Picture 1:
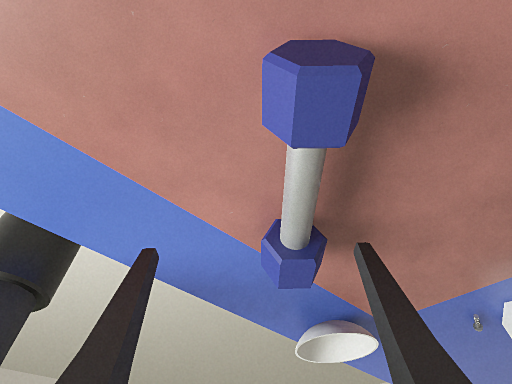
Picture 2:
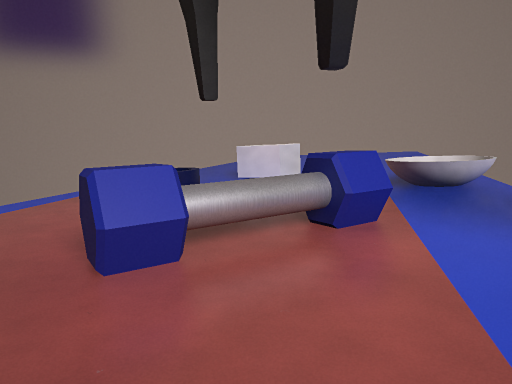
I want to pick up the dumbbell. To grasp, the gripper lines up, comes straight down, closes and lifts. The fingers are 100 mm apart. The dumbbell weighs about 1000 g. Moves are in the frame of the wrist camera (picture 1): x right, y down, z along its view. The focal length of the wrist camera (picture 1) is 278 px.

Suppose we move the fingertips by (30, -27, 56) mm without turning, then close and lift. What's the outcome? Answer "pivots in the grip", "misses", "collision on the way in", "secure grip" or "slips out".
secure grip

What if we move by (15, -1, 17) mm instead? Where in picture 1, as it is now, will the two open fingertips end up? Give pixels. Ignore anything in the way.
(193, 243) and (370, 239)

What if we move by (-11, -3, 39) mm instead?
(161, 234) and (316, 230)
